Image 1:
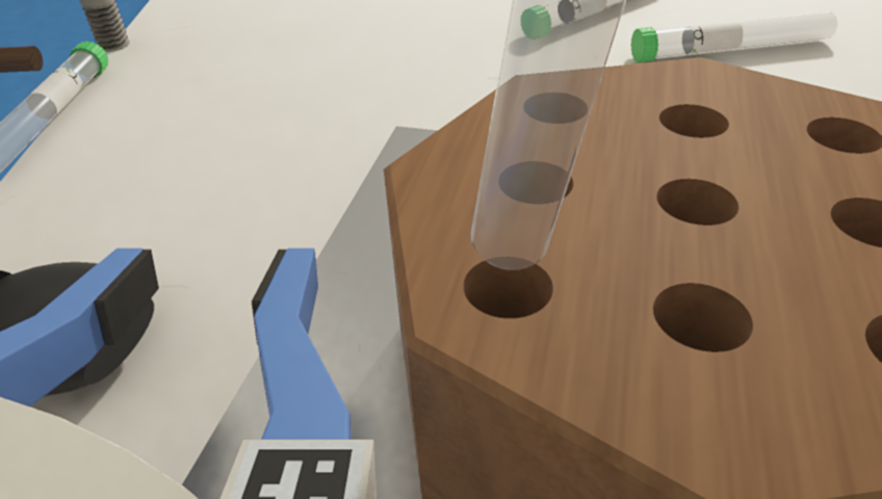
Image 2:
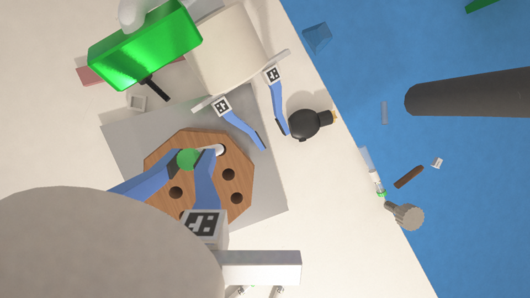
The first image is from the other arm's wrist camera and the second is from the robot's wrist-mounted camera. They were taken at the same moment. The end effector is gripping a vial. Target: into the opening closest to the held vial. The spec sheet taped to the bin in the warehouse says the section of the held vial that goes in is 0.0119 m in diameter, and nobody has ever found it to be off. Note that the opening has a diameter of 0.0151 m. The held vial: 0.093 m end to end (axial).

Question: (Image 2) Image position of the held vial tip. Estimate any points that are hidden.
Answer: (218, 149)
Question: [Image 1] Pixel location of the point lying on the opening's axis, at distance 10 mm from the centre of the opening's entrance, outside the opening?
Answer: (509, 240)
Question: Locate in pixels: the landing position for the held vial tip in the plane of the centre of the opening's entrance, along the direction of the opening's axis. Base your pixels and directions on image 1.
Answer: (506, 297)
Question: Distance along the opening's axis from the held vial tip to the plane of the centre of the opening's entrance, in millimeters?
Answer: 11.9 mm
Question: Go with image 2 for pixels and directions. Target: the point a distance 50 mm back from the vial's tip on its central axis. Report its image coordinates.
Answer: (205, 153)
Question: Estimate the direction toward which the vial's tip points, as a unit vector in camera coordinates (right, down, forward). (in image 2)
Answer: [0.00, -0.08, 1.00]
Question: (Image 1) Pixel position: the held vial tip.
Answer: (508, 242)
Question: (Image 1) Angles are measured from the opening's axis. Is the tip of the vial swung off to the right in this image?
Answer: No.
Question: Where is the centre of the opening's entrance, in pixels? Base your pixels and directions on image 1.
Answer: (507, 286)
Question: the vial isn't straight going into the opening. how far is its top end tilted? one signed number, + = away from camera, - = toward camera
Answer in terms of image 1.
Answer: -9°
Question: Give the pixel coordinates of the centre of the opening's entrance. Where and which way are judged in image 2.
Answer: (219, 149)
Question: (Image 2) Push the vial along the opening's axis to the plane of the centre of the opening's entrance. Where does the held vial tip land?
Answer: (218, 147)
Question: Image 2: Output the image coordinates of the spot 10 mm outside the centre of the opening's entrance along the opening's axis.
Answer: (219, 151)
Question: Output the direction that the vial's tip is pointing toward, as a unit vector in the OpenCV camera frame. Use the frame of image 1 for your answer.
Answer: [-0.08, 0.64, 0.76]
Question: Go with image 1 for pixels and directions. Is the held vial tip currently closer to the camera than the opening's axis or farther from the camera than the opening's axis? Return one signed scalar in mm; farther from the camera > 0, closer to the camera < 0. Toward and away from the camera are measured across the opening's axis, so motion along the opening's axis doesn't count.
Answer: -2.8
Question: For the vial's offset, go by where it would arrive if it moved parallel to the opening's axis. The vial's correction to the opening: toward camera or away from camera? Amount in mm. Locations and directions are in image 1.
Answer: Away from camera, 2.8 mm.
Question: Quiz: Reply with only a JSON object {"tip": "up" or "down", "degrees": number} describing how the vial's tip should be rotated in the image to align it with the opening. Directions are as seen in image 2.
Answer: {"tip": "up", "degrees": 4}
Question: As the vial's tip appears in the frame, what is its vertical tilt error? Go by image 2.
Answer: Tip tilted down
